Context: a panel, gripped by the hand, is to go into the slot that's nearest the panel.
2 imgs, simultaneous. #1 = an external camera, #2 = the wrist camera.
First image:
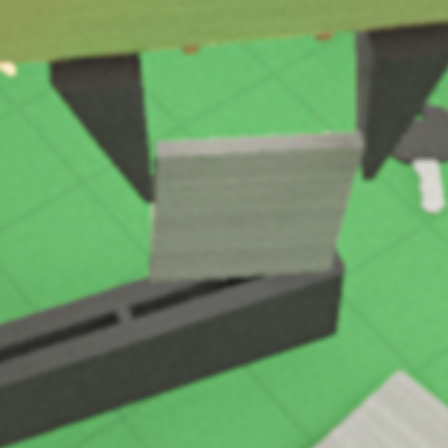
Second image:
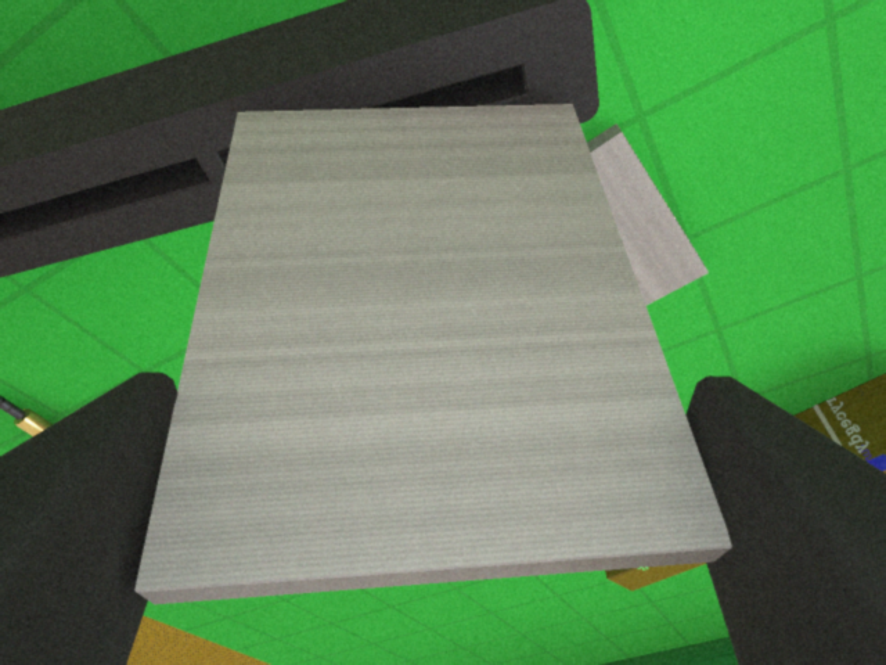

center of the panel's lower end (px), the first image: (239, 269)
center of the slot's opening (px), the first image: (216, 284)
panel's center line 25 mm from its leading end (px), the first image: (245, 232)
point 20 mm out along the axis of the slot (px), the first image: (217, 247)
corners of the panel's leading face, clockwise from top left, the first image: (148, 268), (328, 257), (330, 271), (149, 282)
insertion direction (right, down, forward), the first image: [-0.01, 0.62, 0.79]
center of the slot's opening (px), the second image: (367, 124)
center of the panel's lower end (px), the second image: (408, 119)
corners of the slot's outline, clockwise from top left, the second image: (215, 153), (521, 65), (526, 94), (229, 176)
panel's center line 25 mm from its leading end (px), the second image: (415, 216)
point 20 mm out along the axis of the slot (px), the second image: (361, 181)
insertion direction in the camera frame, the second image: [-0.04, -0.70, 0.71]
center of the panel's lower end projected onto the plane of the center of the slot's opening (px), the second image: (408, 111)
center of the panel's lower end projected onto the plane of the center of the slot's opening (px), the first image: (239, 275)
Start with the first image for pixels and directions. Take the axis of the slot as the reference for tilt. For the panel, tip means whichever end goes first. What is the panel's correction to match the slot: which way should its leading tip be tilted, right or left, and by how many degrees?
Right, 3 degrees
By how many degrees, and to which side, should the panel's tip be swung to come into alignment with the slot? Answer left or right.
3 degrees, right
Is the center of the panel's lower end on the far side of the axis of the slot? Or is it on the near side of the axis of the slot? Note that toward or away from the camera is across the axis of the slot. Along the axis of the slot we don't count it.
far side
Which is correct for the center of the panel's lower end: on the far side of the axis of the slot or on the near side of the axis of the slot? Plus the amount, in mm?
3.5 mm to the far side
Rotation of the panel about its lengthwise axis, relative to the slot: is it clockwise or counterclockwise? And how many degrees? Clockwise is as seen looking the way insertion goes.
16 degrees clockwise
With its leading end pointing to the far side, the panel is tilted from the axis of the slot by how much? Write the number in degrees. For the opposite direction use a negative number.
+8
